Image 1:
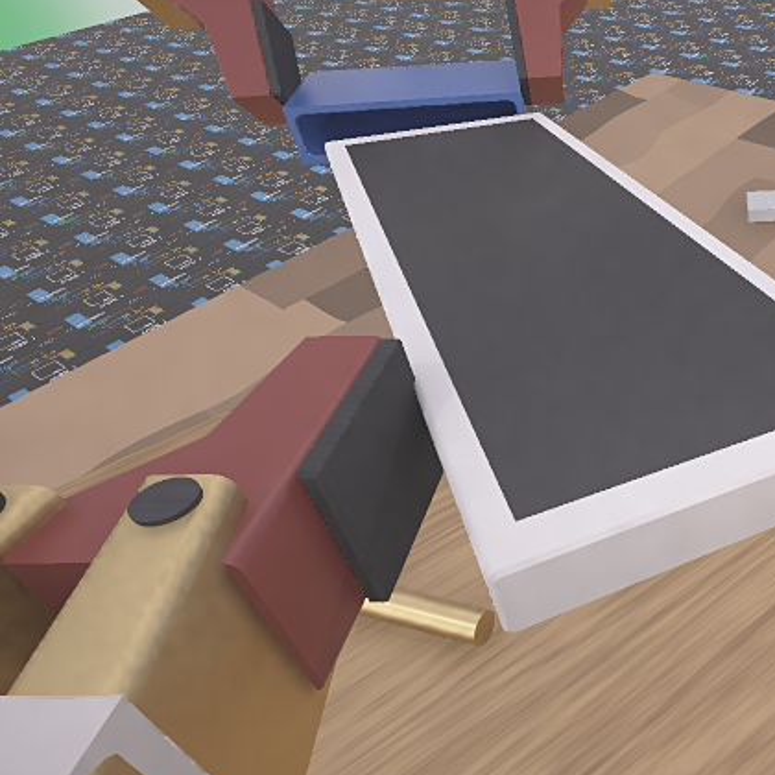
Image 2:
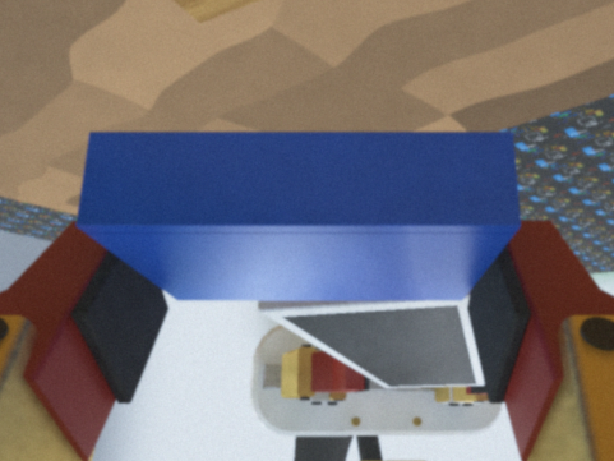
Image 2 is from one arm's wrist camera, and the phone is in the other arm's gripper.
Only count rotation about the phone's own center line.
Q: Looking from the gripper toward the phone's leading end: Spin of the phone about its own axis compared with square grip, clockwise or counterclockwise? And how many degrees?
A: 1.2° counterclockwise

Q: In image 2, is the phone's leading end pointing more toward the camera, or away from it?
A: Toward

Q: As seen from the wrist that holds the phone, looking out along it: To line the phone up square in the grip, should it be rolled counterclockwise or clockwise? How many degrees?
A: 1.2° clockwise
